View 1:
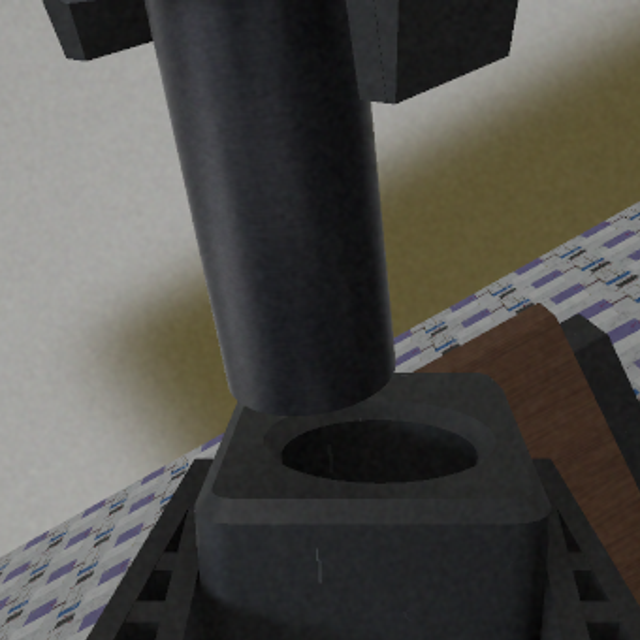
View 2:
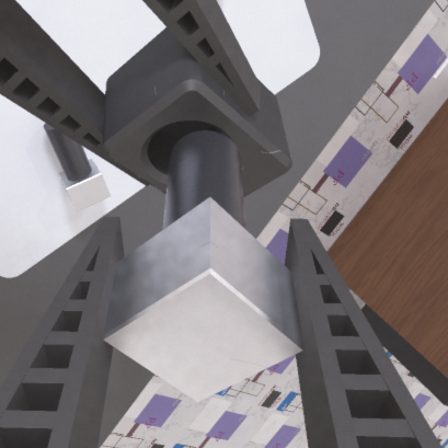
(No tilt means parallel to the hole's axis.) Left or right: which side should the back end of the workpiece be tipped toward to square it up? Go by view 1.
Right

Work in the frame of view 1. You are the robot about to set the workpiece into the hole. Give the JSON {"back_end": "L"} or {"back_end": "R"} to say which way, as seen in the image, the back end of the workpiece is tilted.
{"back_end": "L"}

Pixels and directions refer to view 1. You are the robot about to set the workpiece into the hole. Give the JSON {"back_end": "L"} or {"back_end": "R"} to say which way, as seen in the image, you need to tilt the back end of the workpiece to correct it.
{"back_end": "R"}

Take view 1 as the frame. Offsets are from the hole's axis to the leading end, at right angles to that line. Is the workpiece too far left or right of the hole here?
left

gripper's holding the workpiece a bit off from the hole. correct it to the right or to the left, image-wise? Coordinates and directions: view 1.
to the right

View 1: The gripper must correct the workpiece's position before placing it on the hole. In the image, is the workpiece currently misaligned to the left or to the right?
To the left

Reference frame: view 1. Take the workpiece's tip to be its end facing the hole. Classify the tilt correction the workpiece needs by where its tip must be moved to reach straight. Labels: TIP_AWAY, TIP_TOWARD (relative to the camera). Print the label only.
TIP_TOWARD

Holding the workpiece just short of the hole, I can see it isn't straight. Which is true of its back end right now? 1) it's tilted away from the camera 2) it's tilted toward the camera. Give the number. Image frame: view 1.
2

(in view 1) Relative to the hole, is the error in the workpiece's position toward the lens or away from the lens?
Toward the lens
